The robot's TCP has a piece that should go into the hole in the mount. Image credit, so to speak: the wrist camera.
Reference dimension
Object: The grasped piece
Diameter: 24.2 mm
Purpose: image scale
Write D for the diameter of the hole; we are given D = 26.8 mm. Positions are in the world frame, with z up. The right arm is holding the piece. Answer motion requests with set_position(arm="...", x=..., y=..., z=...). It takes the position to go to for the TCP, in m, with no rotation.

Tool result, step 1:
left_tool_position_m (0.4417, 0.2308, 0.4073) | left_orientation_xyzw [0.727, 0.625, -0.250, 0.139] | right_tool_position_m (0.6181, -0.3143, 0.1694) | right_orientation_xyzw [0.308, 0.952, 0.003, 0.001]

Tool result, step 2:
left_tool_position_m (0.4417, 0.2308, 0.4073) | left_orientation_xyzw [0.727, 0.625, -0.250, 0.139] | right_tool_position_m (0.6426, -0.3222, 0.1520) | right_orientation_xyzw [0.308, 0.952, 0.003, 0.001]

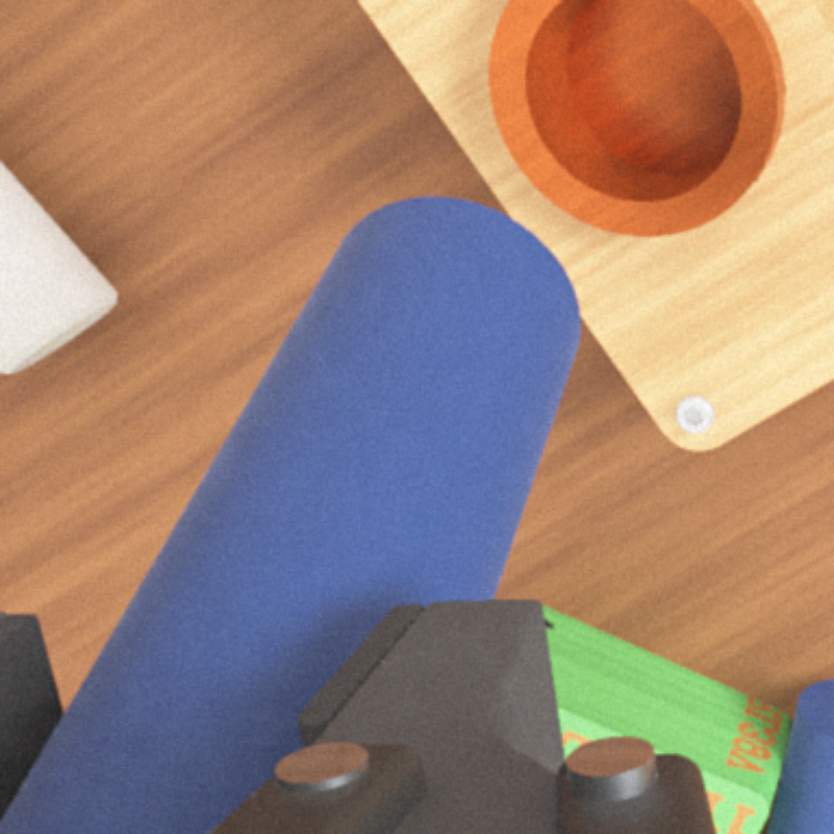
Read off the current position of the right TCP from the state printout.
(0.6426, -0.3222, 0.1520)
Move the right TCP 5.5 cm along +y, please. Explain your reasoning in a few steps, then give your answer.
Now at (0.6426, -0.3222, 0.1520)
Move by (0.0000, 0.0550, 0.0000)
x: 0.6426 + 0.0000 = 0.6426
y: -0.3222 + 0.0550 = -0.2672
z: 0.1520 + 0.0000 = 0.1520
=> set_position(arm="right", x=0.6426, y=-0.2672, z=0.1520)
